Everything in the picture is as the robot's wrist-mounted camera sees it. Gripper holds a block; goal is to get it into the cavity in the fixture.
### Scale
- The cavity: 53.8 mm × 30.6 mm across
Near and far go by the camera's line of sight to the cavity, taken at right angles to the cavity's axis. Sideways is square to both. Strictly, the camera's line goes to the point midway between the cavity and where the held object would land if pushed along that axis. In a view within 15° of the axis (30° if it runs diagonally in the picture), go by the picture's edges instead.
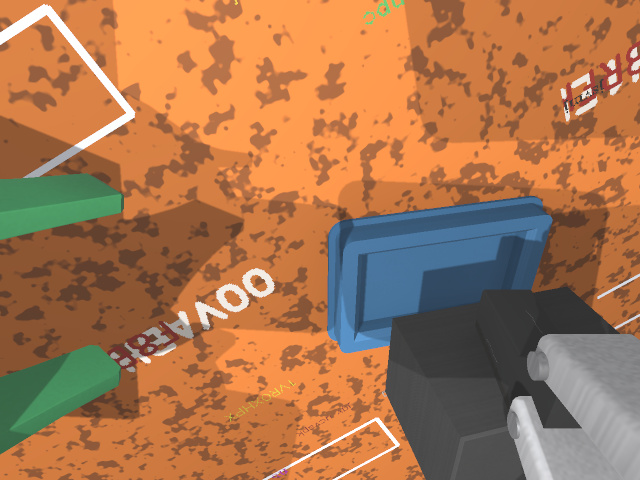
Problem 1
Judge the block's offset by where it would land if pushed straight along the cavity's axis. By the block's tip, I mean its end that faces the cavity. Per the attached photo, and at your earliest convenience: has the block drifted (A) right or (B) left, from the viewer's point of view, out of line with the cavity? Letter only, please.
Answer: B

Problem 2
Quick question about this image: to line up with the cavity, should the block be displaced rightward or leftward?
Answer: It should be displaced rightward.

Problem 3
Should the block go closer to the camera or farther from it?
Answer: Farther

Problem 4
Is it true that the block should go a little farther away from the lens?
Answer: Yes

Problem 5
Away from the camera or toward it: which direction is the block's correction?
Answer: Away from the camera.
